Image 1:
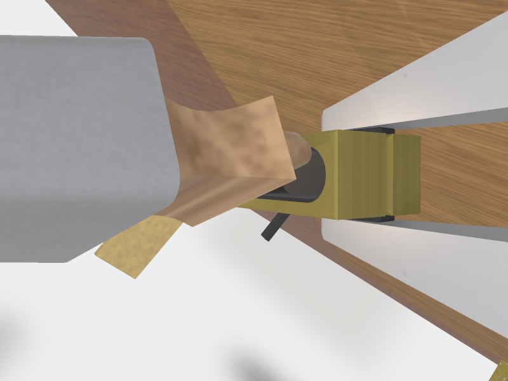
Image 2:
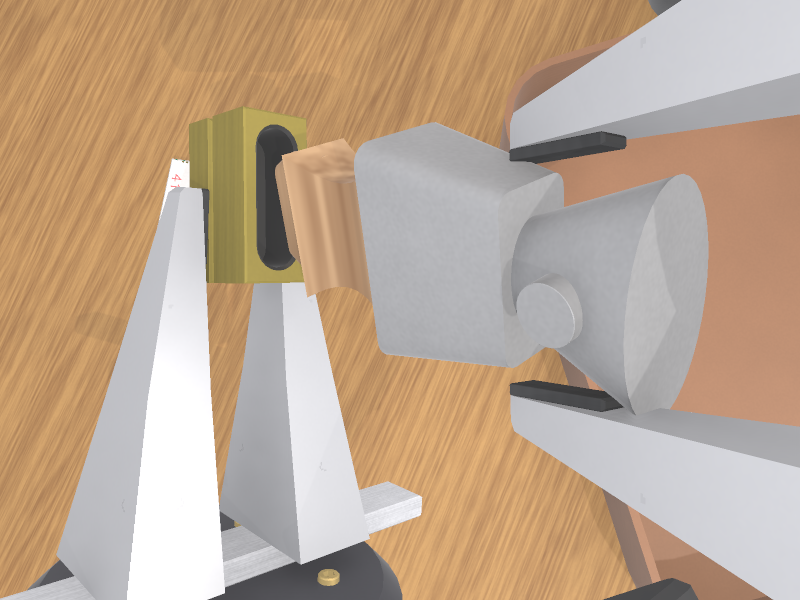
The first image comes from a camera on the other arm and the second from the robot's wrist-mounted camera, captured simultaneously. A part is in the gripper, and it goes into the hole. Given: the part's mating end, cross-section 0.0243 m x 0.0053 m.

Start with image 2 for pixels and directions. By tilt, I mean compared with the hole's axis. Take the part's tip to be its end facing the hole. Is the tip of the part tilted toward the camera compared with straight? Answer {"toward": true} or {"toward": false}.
{"toward": false}

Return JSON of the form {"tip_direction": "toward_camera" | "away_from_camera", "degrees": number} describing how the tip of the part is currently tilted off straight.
{"tip_direction": "away_from_camera", "degrees": 2}

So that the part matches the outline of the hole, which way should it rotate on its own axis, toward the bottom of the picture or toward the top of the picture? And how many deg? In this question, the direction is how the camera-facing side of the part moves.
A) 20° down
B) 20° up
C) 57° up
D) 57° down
B

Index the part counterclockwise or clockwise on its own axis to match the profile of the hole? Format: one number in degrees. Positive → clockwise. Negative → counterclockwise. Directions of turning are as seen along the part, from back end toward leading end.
20

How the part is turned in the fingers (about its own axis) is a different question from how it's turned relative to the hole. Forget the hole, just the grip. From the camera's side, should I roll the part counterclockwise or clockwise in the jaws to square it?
clockwise

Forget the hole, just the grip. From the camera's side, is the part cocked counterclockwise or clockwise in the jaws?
counterclockwise

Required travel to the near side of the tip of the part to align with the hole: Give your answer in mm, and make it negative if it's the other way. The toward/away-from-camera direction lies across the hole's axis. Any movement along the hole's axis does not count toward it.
0.8

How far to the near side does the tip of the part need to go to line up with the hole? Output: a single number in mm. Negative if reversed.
0.8

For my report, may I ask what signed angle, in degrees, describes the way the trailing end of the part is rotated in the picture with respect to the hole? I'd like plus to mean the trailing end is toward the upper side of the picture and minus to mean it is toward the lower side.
-12°

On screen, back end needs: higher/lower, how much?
Higher, 12°
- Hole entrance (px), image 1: [276, 174]
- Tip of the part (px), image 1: [272, 168]
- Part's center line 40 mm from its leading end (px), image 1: [54, 166]
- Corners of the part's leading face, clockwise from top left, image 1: [237, 174], [306, 137], [313, 160], [242, 194]
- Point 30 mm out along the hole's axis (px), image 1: [124, 174]
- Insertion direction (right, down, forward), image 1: [0.84, -0.01, 0.54]
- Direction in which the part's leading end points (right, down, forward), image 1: [0.71, -0.01, 0.71]
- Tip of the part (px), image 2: [291, 209]
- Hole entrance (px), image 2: [277, 197]
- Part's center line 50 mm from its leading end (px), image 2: [485, 259]
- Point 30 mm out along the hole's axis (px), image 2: [380, 182]
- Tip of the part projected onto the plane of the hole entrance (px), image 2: [283, 210]
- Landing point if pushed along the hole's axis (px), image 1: [283, 168]
